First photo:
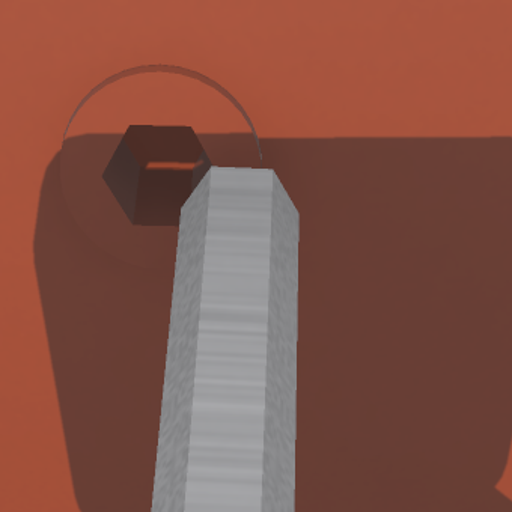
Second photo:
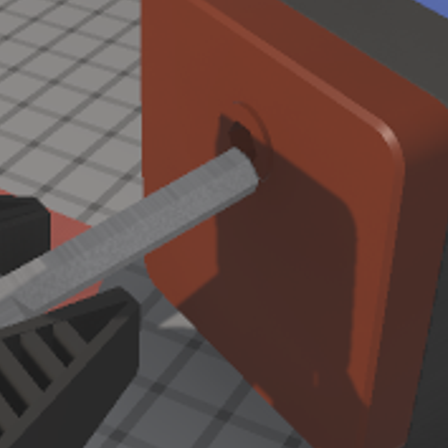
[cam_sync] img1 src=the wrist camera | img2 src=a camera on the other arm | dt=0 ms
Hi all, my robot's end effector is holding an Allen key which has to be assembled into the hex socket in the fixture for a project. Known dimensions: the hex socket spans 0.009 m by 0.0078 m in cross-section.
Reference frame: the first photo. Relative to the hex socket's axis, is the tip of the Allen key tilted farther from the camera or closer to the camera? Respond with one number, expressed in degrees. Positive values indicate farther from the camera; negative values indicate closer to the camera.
-14
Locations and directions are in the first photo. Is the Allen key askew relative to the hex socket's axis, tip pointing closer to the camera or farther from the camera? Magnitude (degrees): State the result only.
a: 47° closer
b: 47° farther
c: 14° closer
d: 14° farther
c
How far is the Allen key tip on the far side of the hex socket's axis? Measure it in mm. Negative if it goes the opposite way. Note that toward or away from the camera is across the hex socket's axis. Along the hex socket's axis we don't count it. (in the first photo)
0.5
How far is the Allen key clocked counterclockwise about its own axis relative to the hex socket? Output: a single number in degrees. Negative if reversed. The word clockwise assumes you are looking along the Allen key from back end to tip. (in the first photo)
0
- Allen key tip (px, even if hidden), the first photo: [240, 206]
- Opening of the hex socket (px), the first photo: [160, 177]
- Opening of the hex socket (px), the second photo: [242, 143]
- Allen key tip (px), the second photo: [247, 167]
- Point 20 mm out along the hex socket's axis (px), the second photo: [147, 177]
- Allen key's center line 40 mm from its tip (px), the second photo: [49, 280]
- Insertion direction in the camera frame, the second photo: [0.81, -0.26, 0.53]
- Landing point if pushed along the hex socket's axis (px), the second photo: [261, 162]
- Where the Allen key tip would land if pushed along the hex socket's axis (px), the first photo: [239, 186]
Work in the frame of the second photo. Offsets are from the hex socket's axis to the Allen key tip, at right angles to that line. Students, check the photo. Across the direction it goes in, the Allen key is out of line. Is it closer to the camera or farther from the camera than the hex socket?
Closer
